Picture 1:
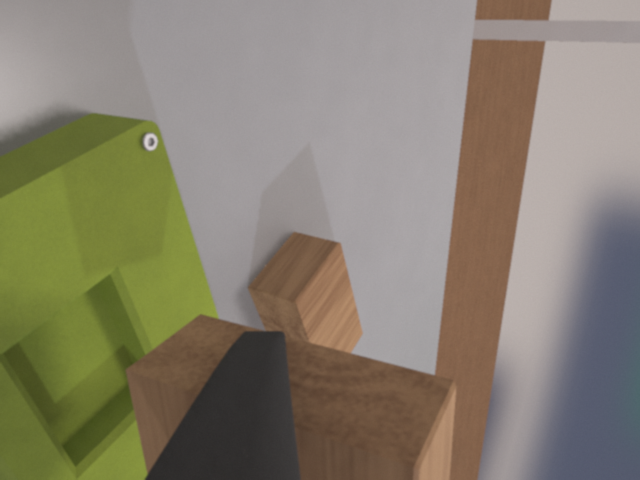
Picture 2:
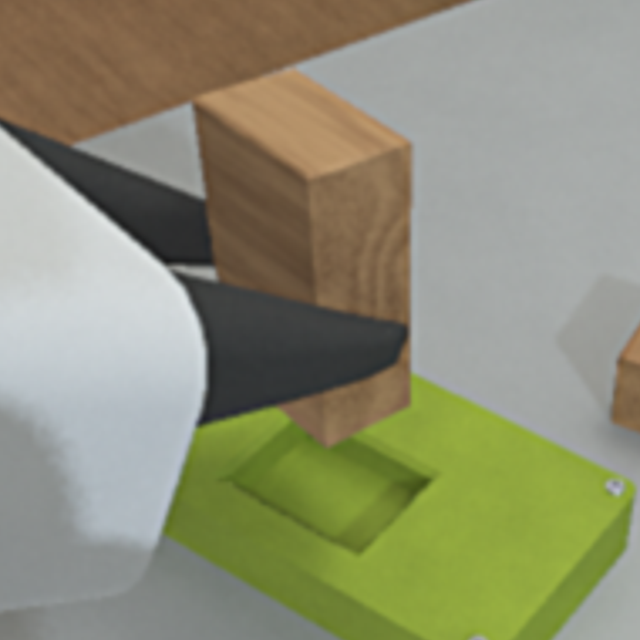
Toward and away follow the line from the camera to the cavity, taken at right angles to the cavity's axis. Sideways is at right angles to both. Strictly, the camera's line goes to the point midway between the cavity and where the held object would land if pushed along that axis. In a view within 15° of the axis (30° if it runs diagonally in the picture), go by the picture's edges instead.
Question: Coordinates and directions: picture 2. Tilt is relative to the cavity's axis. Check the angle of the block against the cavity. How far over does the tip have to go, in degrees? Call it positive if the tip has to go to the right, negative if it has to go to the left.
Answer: +4.0°
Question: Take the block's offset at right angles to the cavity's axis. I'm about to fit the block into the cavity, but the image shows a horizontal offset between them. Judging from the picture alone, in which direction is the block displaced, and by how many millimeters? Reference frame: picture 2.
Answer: Right, 1.5 mm.
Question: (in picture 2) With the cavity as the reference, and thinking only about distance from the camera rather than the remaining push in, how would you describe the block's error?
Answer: Further from the camera than the target
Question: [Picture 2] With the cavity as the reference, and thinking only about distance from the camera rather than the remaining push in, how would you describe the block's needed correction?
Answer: Closer to the camera
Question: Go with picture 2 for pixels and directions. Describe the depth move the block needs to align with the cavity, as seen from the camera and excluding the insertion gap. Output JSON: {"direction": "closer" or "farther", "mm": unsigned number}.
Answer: {"direction": "closer", "mm": 1.6}
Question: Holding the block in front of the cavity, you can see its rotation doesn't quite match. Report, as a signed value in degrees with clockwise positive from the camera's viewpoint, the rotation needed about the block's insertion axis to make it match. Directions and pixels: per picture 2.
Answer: -12.4 degrees
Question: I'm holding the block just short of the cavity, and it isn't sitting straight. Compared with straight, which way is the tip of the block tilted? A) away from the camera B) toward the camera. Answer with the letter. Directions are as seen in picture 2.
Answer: B
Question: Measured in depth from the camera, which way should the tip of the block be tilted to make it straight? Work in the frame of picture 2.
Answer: Away from the camera
